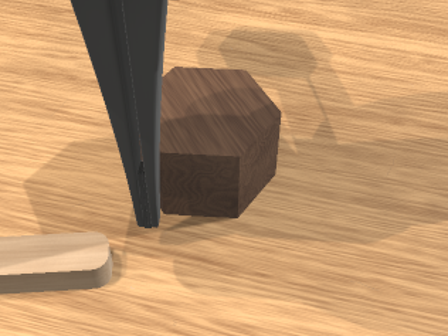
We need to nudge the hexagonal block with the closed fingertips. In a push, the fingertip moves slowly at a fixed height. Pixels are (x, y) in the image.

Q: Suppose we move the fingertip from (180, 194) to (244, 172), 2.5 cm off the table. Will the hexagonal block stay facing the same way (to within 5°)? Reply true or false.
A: false
